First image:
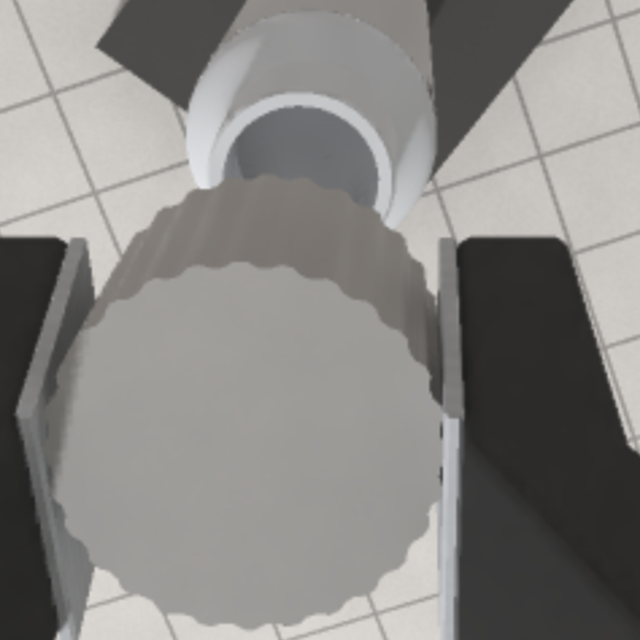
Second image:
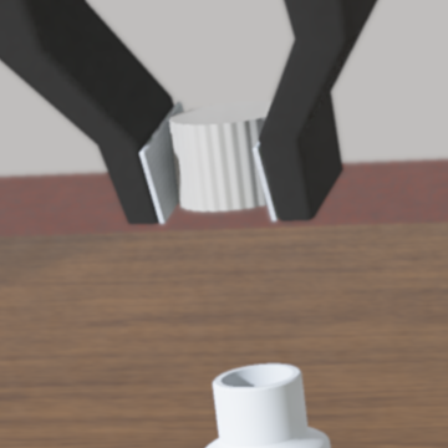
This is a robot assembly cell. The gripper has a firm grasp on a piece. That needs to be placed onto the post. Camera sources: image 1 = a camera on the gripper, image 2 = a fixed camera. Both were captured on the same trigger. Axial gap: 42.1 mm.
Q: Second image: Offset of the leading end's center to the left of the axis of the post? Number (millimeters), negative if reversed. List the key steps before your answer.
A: Leading end at (238, 197), post at (257, 376)
Gap along the axis ≈ 42.1 mm
Pushed straight on, it lands at (259, 376)
Its miss has a component of 2.3 px to the right
Scale that way ≈ 4.4 px/mm
Offset = 2.3 / 4.4 = 0.5 mm
Final answer: -0.5
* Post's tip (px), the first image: (300, 181)
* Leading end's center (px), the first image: (270, 335)
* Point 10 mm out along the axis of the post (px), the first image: (293, 210)
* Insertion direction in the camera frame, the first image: [0.00, -0.26, 0.97]
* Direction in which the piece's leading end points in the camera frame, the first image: [0.00, -0.26, 0.97]
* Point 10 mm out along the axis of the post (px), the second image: (252, 334)
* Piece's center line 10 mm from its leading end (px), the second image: (233, 154)
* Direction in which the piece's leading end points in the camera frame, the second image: [0.09, 0.98, 0.18]
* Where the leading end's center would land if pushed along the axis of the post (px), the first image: (306, 181)
